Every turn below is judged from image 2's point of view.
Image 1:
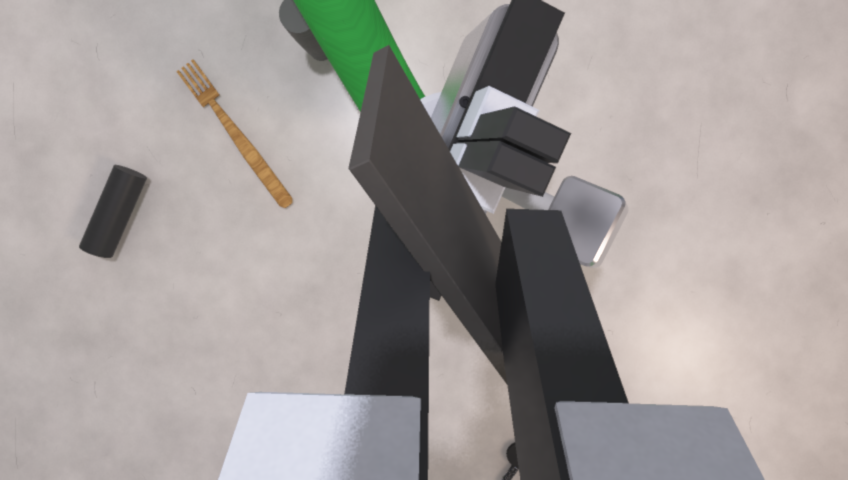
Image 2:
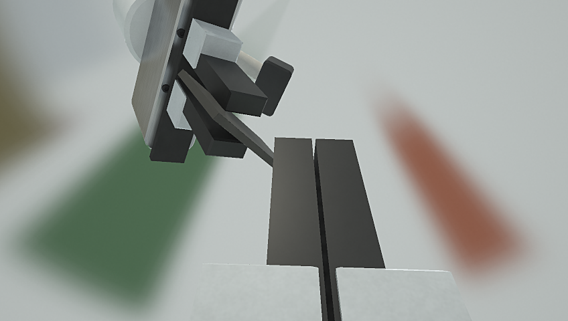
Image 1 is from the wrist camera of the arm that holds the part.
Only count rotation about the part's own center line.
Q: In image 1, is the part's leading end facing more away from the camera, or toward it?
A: away
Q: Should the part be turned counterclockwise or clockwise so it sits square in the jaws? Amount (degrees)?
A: 29.3 degrees counterclockwise
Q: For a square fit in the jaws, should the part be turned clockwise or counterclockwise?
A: counterclockwise
